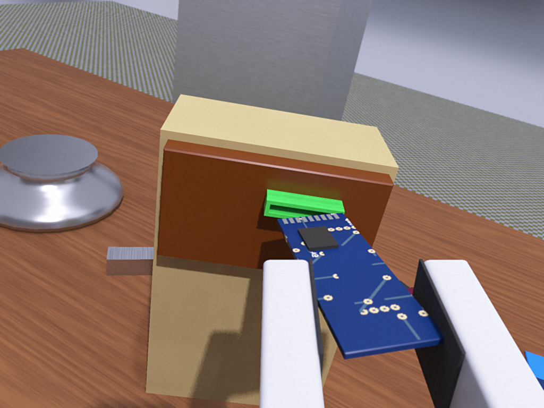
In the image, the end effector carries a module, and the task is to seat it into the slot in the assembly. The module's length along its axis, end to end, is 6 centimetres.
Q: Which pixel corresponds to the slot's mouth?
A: (304, 213)
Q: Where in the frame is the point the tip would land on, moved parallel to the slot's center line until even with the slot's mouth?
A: (309, 211)
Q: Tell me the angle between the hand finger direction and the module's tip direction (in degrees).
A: 14 degrees
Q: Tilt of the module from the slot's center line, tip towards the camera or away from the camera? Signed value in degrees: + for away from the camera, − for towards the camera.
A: +6
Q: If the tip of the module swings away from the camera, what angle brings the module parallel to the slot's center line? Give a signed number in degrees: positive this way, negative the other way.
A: -6
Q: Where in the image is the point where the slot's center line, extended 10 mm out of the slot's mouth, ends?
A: (306, 231)
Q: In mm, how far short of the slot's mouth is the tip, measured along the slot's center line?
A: 3.7 mm
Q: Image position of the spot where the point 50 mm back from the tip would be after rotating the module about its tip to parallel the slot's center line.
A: (326, 342)
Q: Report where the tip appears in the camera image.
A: (310, 217)
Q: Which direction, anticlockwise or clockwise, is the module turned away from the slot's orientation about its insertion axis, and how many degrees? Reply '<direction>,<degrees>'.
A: anticlockwise,10
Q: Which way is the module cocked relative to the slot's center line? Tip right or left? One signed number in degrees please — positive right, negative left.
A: -12
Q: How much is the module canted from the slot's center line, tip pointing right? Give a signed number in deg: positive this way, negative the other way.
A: -12
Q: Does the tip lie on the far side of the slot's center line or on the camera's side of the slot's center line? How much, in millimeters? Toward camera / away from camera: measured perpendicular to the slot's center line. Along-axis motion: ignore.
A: Camera's side, 0.5 mm
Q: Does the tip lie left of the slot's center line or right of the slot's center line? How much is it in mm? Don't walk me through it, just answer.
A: Right, 1.6 mm
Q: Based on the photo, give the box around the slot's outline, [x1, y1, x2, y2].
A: [268, 204, 339, 222]
